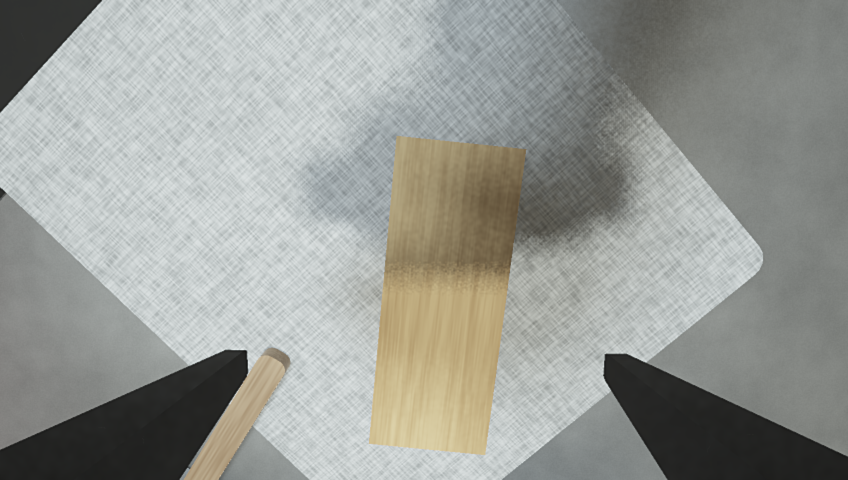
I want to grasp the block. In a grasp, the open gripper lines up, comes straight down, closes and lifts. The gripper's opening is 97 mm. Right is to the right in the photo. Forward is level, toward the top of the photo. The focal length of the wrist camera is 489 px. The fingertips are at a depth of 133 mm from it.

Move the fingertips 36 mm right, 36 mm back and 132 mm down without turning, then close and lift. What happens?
A finger hits the block on the way in.

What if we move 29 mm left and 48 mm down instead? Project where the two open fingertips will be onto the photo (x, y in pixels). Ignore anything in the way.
[217, 307] and [479, 310]

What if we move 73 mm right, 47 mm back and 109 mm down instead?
[473, 360] and [665, 362]

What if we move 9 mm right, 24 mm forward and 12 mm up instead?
[261, 288] and [665, 292]

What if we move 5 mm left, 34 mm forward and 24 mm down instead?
[251, 225] and [565, 228]

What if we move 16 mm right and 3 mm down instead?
[307, 356] and [656, 360]

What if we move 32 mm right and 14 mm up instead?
[359, 385] and [758, 389]

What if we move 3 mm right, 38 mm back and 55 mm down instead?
[311, 394] and [556, 397]
